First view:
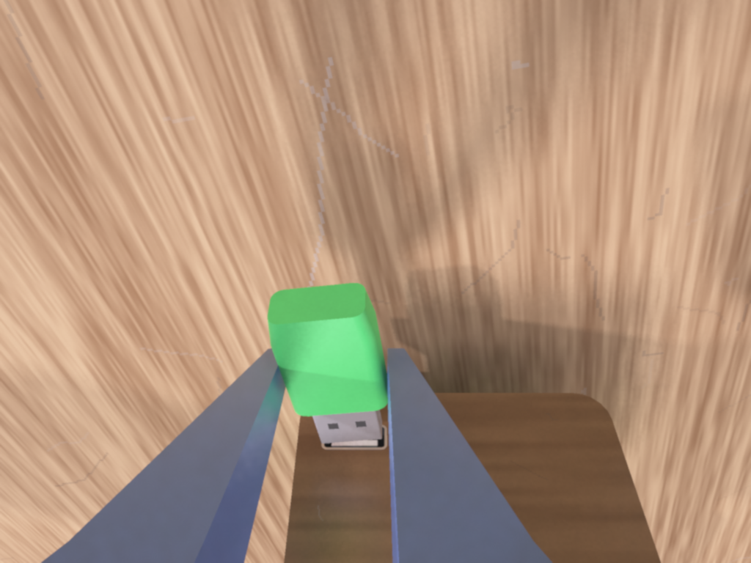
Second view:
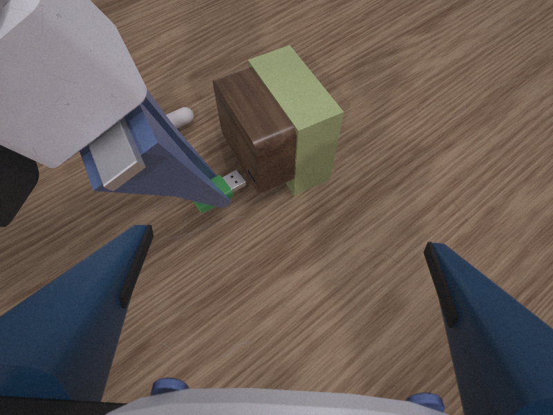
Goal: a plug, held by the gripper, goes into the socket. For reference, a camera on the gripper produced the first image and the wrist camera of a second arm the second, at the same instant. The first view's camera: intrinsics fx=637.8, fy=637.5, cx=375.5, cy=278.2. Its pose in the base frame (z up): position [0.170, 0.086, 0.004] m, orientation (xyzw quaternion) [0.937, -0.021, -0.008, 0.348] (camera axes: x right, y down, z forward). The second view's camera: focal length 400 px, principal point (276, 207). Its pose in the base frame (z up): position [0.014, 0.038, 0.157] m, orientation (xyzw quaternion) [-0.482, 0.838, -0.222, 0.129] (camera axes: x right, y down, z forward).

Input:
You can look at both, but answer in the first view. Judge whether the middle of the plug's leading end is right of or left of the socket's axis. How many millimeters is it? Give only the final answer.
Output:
0.5 mm left
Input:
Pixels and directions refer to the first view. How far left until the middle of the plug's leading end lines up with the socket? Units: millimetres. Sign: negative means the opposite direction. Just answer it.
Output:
-0.5
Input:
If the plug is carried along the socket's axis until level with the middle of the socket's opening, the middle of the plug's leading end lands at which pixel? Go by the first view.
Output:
(353, 454)
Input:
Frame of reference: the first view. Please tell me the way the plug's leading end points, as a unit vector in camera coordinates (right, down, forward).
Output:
[0.13, 0.73, 0.67]
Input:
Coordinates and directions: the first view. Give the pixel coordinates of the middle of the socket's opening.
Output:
(354, 437)
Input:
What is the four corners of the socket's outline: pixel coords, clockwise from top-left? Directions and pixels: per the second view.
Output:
(247, 167), (255, 181), (255, 185), (248, 171)
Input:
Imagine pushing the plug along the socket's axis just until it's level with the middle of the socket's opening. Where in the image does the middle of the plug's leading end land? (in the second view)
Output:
(251, 173)
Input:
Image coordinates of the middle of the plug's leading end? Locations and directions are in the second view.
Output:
(241, 177)
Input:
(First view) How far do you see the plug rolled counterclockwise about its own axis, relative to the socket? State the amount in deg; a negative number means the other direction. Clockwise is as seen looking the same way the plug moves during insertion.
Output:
0
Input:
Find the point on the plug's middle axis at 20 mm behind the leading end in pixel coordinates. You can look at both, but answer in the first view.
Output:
(334, 367)
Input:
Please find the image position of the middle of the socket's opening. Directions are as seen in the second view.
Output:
(251, 176)
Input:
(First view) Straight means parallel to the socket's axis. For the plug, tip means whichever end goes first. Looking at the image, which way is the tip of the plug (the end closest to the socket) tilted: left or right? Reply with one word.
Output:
right
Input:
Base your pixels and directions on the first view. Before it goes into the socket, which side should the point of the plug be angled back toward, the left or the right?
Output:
It should be angled back toward the left.
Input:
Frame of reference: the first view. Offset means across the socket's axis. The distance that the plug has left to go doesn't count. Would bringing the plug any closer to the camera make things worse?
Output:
Yes
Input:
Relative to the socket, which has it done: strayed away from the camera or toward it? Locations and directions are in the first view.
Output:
toward
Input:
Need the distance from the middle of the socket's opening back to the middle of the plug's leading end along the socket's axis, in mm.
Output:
7.7
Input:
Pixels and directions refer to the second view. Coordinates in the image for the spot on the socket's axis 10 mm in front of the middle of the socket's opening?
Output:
(238, 181)
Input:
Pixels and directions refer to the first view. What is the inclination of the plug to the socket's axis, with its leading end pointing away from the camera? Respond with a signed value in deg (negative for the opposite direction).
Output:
1
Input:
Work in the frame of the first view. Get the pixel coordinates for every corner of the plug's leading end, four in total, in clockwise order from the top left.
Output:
(322, 424), (382, 420), (382, 439), (321, 444)
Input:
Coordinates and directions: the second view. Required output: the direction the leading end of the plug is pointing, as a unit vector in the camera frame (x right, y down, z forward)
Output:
[0.82, -0.48, 0.31]
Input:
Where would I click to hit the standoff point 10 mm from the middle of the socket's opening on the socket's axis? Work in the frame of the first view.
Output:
(353, 407)
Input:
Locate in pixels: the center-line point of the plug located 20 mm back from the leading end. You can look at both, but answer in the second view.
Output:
(216, 191)
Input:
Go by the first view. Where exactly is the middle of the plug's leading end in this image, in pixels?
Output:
(352, 432)
